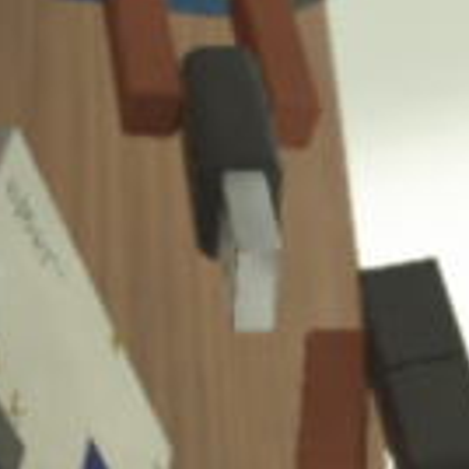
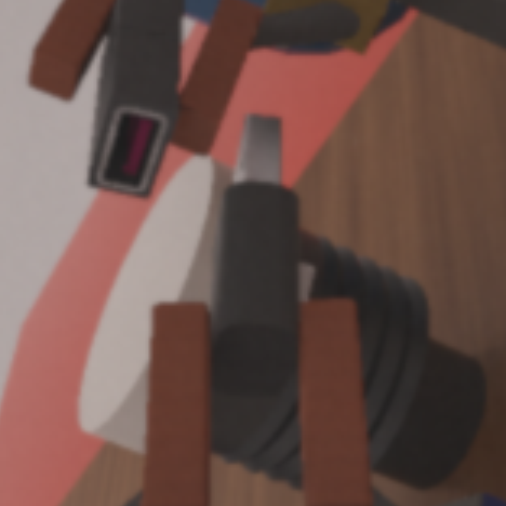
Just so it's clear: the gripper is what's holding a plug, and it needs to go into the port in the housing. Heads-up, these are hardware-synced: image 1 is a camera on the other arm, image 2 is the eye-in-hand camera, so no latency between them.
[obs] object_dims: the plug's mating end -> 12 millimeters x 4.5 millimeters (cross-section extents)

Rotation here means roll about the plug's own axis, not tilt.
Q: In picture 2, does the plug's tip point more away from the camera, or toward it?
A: Away

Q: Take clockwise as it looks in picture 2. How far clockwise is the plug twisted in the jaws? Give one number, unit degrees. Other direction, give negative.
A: 8

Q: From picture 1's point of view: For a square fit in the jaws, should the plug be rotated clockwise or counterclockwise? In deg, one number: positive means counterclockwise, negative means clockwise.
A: -8

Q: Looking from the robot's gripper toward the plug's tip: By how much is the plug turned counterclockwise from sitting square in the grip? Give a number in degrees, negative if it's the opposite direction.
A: -8

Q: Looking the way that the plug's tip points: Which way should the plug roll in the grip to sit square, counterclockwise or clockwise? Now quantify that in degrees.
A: Counterclockwise, 8°
